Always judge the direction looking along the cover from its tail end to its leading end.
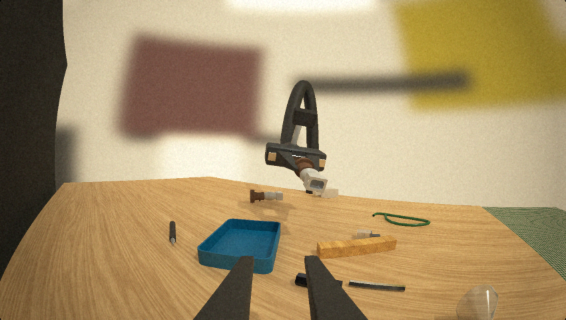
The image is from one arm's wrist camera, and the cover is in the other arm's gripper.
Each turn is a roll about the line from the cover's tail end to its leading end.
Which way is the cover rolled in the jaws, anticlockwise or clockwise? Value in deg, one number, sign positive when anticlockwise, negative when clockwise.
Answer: 5
